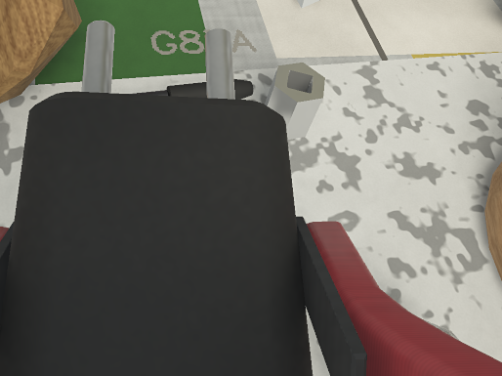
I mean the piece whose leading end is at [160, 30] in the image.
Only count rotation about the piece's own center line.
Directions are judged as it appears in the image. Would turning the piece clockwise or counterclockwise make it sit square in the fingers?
Counterclockwise
